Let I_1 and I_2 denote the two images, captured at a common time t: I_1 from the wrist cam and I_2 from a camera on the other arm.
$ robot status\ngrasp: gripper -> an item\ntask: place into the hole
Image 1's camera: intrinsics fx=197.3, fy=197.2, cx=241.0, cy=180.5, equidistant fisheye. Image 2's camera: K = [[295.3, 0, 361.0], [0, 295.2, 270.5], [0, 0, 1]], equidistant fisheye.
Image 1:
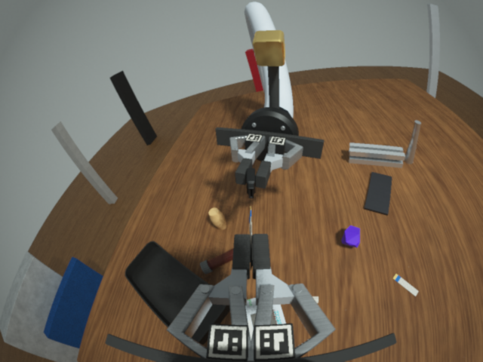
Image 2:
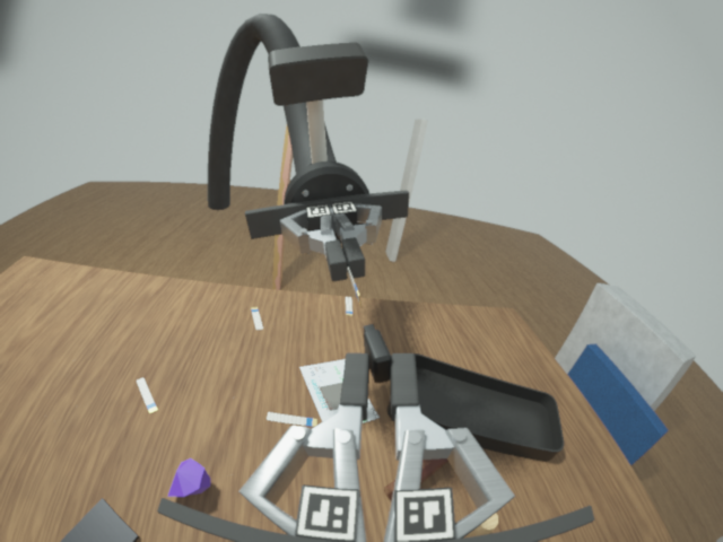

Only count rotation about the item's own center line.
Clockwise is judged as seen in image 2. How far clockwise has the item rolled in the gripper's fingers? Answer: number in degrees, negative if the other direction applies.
-7

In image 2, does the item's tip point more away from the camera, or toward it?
Toward

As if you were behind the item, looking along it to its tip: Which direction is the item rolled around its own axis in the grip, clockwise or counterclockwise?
Clockwise

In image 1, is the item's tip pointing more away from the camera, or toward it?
Away
